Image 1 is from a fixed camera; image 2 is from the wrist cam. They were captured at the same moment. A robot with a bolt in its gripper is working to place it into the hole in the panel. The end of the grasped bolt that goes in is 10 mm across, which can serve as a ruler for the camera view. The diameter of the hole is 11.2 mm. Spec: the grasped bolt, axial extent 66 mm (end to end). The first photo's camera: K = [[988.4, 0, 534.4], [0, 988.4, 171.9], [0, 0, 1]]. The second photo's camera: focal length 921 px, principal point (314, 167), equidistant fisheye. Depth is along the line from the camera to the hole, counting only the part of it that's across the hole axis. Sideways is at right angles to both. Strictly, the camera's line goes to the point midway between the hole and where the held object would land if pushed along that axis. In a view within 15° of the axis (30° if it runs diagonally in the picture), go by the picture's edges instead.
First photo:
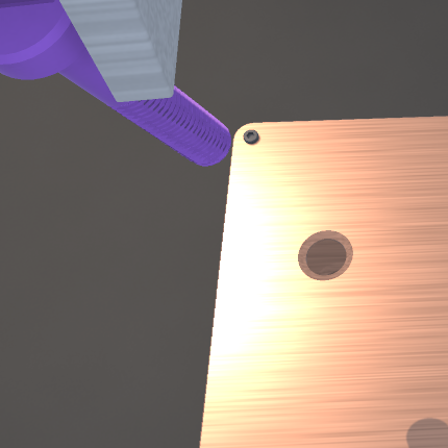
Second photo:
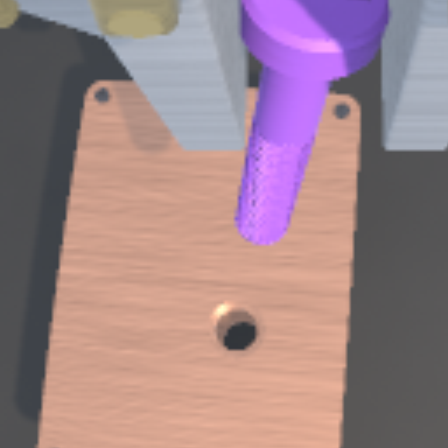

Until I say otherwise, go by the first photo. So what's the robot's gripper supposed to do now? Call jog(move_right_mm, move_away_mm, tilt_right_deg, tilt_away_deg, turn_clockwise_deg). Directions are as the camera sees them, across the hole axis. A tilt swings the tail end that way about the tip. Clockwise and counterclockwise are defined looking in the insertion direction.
jog(13.0, 3.9, 12, 7, 0)

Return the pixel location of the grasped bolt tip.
(209, 143)

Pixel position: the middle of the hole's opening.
(325, 255)

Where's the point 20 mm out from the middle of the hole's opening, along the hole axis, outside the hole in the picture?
(312, 224)

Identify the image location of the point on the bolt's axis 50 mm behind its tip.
(72, 44)

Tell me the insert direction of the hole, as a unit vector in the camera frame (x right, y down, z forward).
[-0.02, 0.48, 0.88]

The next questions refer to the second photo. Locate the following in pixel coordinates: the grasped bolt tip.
(261, 221)

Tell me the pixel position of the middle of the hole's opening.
(236, 329)

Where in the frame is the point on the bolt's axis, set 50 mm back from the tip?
(300, 60)

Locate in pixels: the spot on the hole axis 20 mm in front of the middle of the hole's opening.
(229, 317)

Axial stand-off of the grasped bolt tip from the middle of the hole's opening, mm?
77.9 mm

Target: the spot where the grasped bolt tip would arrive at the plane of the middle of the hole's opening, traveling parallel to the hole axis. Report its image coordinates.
(277, 297)

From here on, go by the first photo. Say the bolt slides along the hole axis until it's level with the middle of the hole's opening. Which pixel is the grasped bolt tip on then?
(286, 287)
